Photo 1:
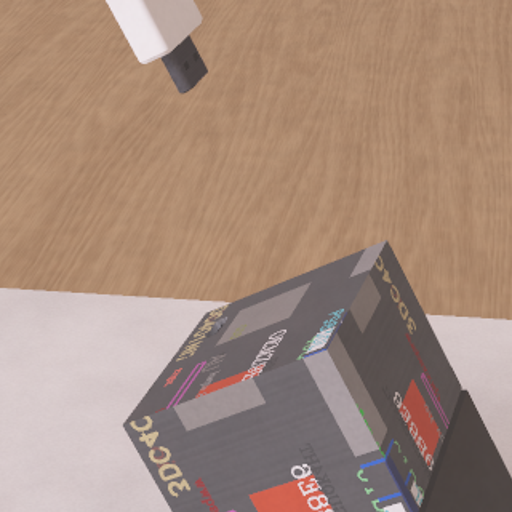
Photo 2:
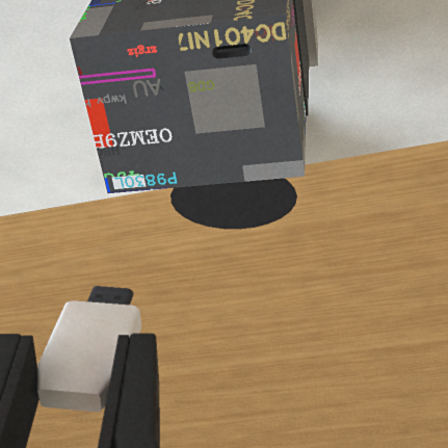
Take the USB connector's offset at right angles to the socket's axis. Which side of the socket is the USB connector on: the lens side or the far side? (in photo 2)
the far side

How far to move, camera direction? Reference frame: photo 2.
36.3 mm toward the camera.

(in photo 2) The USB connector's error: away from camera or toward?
Away from the camera.

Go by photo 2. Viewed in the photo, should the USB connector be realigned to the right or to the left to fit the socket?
Right

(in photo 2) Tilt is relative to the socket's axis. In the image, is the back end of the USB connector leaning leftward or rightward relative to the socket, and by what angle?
Leftward, 3°

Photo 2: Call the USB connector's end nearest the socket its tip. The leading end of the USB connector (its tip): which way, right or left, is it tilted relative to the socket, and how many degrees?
Right, 3°

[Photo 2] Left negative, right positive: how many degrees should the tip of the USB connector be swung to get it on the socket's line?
-3°

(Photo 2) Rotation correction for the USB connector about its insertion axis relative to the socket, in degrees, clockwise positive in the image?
-7

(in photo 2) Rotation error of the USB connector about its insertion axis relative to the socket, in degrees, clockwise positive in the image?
+7

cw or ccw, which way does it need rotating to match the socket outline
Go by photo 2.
ccw

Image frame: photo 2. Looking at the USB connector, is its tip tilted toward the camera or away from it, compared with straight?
toward

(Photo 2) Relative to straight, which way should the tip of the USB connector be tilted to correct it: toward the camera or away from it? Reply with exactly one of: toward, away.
away

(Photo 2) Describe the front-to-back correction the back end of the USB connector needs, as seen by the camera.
Leaning toward the camera
